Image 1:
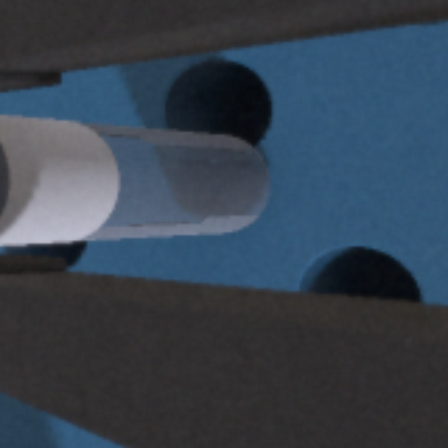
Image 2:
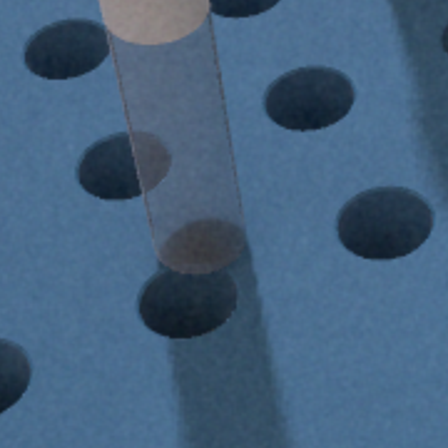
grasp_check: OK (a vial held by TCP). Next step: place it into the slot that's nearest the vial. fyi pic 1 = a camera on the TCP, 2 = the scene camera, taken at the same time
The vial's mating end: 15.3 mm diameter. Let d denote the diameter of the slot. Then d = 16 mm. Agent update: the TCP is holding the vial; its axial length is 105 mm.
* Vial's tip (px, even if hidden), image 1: (221, 184)
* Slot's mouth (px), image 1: (215, 110)
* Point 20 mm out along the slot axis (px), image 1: (170, 105)
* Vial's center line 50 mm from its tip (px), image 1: (67, 181)
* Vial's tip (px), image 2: (201, 242)
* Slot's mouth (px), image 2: (188, 298)
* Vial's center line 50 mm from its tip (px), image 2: (158, 18)
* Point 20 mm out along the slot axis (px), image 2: (164, 214)
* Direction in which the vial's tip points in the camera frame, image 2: [-0.01, 0.67, 0.74]
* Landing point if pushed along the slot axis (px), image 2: (201, 245)
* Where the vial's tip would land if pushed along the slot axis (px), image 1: (222, 183)

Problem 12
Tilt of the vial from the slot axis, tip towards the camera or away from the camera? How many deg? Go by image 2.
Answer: Away, 3 deg

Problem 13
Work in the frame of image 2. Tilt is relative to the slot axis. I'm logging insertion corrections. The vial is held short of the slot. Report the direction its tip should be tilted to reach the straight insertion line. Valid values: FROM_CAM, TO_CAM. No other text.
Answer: TO_CAM

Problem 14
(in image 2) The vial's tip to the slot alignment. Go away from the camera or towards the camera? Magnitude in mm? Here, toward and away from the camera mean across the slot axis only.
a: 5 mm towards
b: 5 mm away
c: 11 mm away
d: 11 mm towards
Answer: d

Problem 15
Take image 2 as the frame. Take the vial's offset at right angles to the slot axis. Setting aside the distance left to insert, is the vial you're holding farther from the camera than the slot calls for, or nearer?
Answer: Farther

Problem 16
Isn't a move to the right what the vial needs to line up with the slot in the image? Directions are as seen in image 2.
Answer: No

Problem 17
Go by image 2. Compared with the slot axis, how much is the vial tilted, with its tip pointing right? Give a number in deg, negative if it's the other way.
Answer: -3
